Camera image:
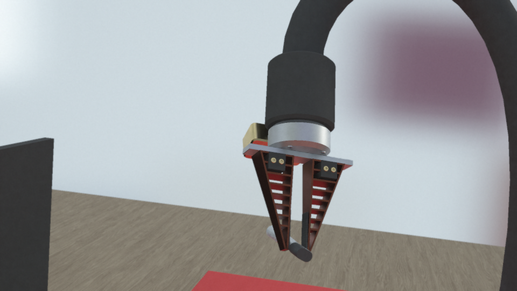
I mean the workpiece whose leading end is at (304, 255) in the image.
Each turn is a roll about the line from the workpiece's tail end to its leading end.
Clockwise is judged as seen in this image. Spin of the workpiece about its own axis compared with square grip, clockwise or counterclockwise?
clockwise
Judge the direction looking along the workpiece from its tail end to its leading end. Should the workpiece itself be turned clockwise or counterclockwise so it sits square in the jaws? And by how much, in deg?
20° clockwise
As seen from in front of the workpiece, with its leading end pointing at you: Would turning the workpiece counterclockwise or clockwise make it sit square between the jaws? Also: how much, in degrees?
20° counterclockwise
